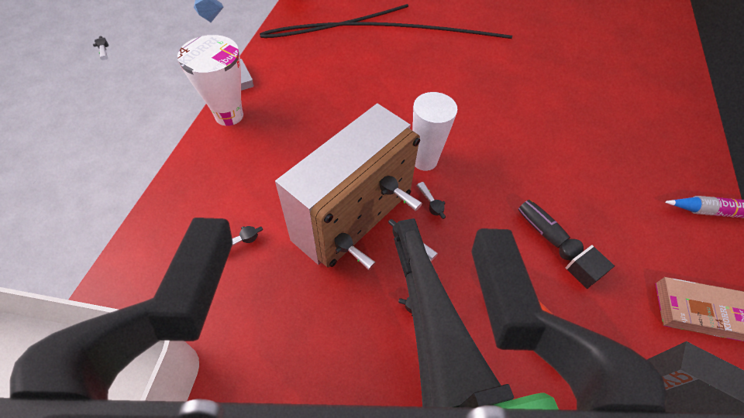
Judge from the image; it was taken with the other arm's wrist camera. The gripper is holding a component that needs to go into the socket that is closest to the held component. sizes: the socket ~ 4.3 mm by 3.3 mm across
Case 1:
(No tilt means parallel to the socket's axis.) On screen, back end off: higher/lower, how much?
Lower, 2°

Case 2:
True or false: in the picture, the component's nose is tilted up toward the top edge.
True

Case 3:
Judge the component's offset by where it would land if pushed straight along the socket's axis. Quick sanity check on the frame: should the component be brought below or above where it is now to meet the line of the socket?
Below
